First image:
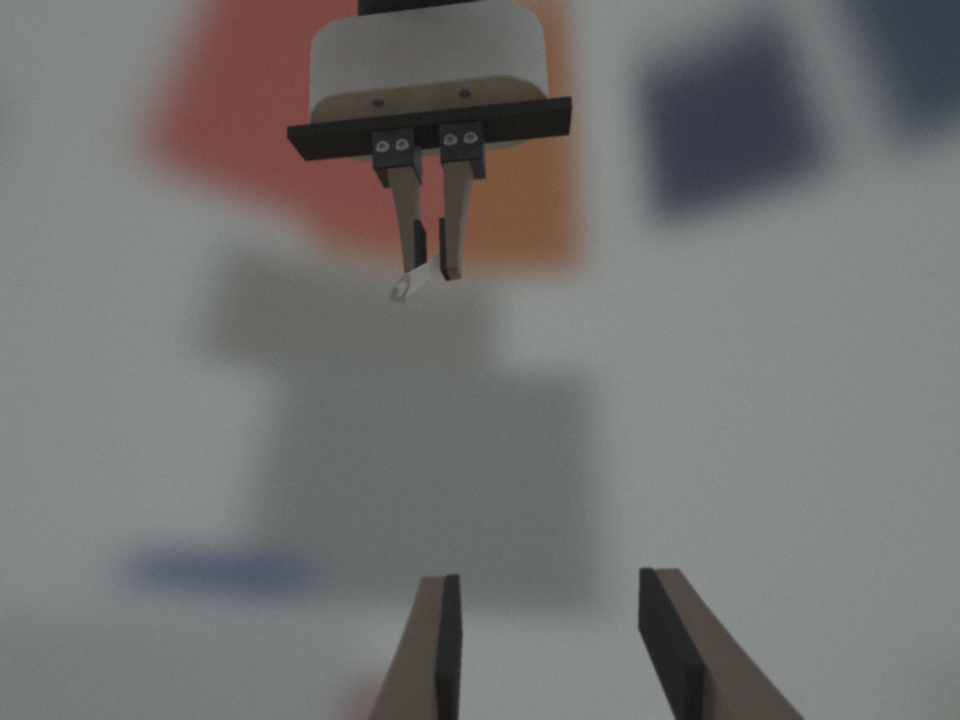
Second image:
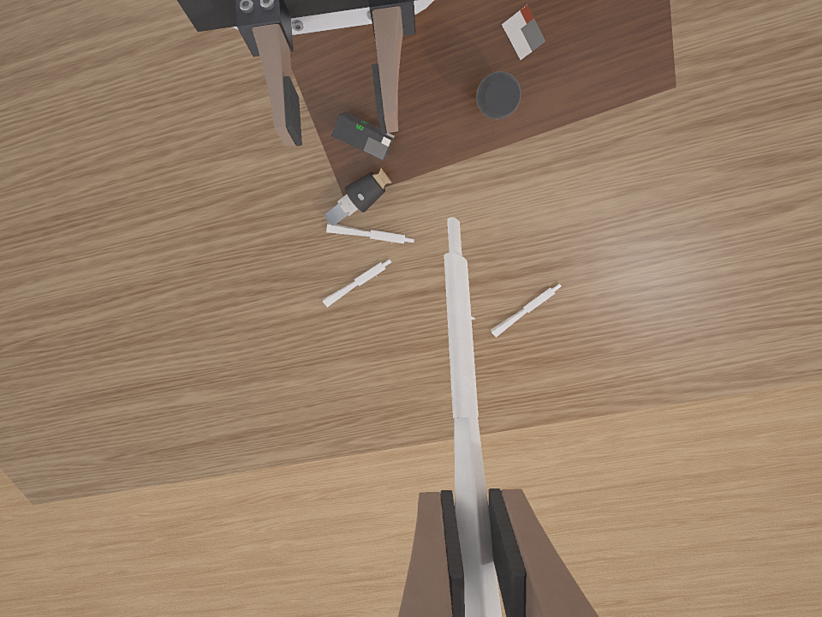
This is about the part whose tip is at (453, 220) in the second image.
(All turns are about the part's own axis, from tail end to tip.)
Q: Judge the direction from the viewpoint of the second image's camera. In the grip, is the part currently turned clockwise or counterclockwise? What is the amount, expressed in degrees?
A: counterclockwise, 31°

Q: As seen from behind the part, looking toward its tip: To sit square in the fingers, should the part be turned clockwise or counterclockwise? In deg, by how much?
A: clockwise, 31°

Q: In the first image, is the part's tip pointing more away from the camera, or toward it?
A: toward

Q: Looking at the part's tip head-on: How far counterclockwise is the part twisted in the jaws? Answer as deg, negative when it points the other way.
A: -31
